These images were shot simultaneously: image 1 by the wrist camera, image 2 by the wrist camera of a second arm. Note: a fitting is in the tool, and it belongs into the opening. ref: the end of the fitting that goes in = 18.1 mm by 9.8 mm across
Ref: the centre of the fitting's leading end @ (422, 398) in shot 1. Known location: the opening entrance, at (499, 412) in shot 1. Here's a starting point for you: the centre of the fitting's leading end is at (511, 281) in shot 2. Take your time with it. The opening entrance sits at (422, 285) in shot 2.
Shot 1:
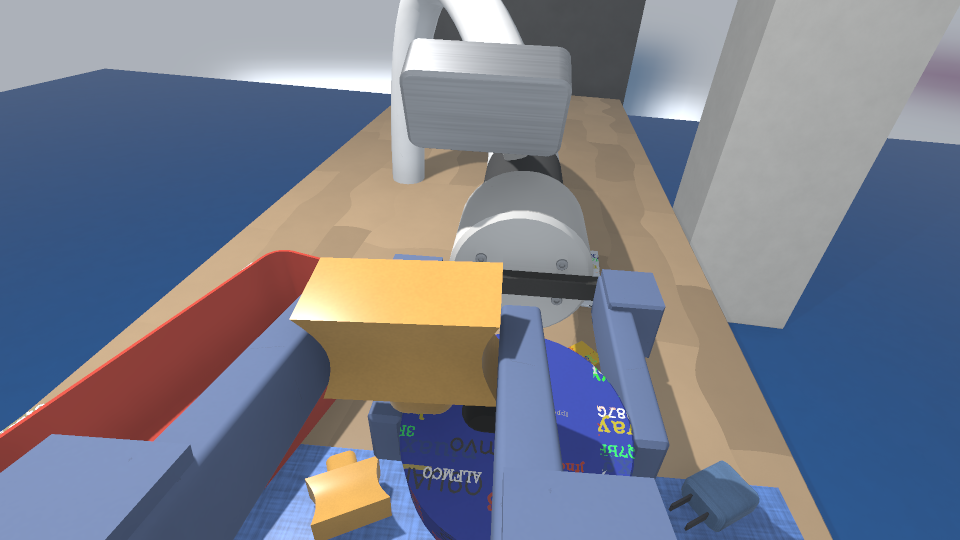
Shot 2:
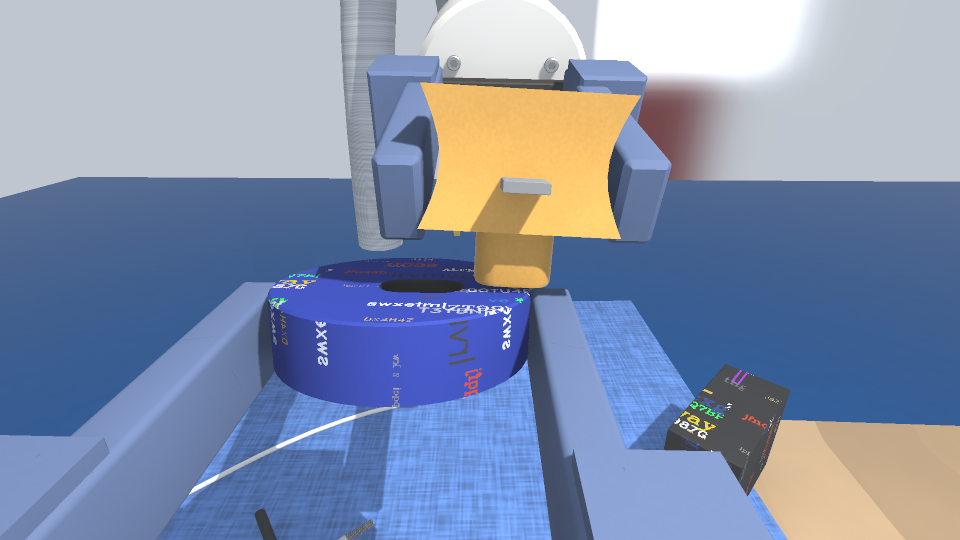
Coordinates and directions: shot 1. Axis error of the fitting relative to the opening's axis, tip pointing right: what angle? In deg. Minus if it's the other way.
+2
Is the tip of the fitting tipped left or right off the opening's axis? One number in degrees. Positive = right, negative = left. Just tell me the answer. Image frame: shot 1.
+2
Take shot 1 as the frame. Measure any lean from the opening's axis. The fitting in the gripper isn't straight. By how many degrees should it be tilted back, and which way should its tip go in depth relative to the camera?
3°, tip away from the camera
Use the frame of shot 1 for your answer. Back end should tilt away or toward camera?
toward
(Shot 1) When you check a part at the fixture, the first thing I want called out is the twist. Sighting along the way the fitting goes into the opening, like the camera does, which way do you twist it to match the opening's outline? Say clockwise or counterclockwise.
clockwise
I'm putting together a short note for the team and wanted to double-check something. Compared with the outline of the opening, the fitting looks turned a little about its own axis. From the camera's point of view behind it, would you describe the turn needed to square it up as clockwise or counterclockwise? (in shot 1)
Clockwise
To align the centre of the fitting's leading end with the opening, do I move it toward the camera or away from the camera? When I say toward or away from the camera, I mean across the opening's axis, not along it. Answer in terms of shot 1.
Toward
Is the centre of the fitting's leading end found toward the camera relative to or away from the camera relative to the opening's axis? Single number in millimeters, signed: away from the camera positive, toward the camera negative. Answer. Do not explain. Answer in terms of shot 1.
+4.3
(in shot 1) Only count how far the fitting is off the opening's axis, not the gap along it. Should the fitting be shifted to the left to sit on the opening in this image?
No
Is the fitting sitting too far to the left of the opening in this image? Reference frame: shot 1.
Yes
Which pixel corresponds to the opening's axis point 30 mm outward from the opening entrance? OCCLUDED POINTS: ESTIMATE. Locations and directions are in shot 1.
(504, 348)
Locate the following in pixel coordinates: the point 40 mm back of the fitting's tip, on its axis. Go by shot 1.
(403, 295)
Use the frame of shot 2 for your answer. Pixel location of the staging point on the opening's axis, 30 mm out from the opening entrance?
(420, 157)
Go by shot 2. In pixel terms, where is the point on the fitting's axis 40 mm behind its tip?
(525, 103)
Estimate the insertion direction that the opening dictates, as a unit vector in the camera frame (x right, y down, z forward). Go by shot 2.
[-0.02, 0.98, 0.22]
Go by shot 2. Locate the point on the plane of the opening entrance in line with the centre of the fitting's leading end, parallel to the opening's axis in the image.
(511, 288)
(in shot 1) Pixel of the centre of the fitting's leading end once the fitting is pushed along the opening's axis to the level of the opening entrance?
(423, 401)
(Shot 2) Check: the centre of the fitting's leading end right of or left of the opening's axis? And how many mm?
Right, 21.3 mm
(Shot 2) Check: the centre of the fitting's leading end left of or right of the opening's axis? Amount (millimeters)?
Right, 21.3 mm
